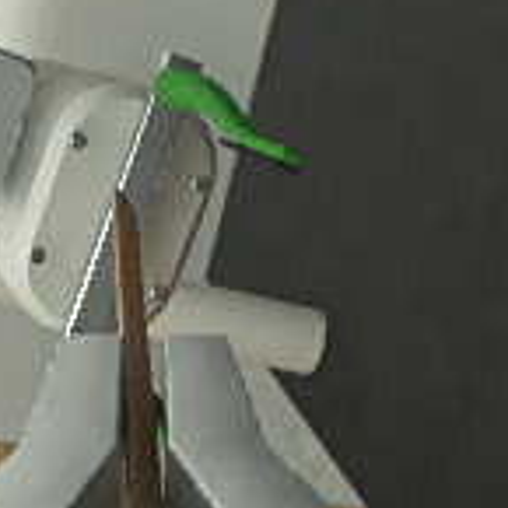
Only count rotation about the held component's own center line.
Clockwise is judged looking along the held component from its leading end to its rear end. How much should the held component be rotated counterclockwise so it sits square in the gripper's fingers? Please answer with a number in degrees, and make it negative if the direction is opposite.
24
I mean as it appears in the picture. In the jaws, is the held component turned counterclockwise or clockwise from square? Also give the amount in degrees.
24° counterclockwise
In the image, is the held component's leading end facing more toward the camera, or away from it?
Away
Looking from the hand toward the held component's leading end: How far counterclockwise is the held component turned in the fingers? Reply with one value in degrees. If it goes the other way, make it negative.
24
